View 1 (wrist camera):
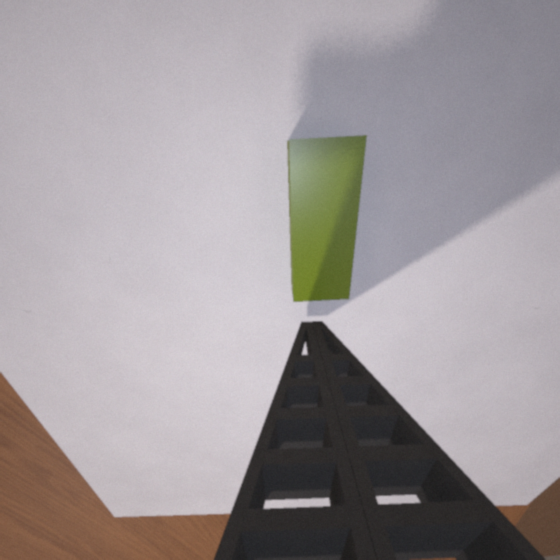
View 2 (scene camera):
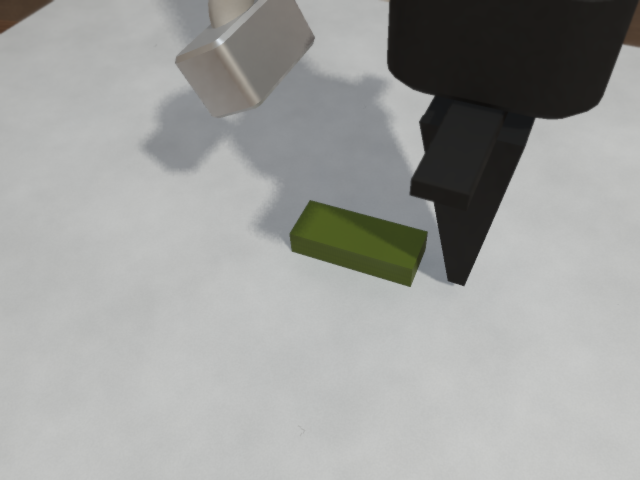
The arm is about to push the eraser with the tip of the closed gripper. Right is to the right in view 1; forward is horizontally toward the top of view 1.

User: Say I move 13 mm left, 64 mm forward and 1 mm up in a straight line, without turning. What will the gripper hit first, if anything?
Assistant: The eraser
